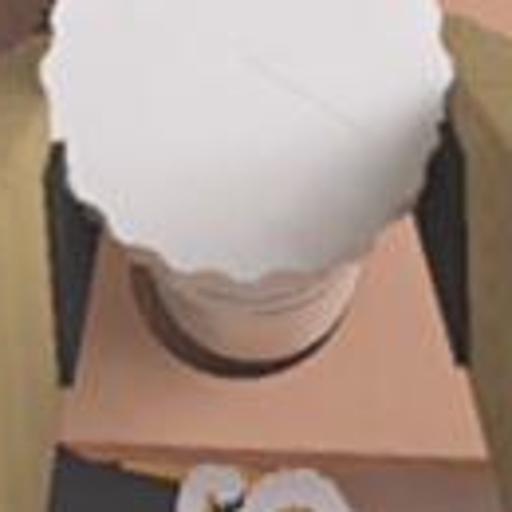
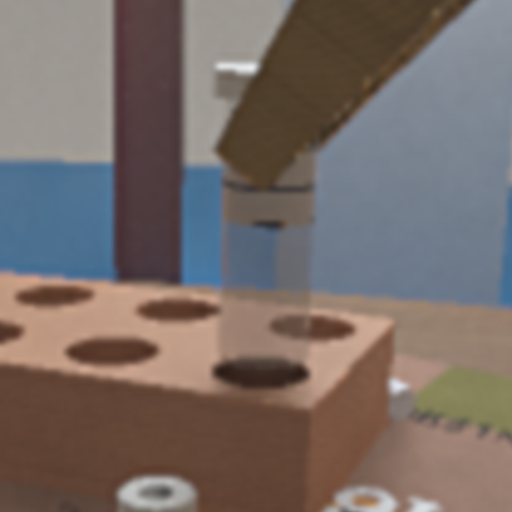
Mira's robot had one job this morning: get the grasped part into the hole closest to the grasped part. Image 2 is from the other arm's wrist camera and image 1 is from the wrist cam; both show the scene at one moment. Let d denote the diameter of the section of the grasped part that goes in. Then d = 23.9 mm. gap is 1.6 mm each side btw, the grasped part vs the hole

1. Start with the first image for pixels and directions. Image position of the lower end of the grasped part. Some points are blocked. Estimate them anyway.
(255, 256)

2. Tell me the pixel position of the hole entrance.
(242, 261)

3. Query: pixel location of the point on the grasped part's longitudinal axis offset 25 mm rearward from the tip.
(253, 214)

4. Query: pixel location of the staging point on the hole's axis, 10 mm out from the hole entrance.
(240, 246)

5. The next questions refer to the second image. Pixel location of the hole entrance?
(260, 371)

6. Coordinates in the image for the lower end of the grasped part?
(263, 357)

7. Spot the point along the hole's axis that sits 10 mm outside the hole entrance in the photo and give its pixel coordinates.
(261, 336)

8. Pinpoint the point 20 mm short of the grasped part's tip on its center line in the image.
(265, 285)

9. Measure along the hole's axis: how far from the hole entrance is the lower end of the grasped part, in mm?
3.7 mm

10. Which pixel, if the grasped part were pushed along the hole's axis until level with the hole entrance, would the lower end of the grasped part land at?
(262, 370)

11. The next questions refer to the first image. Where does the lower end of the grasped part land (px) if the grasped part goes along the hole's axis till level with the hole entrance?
(256, 261)

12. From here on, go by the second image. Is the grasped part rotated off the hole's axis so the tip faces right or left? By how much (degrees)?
0 degrees

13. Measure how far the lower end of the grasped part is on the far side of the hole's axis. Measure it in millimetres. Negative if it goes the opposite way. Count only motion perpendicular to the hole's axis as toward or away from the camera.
1.6

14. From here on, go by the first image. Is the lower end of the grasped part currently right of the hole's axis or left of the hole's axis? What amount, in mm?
1.7 mm right

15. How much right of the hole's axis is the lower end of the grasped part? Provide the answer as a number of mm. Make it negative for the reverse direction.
1.7
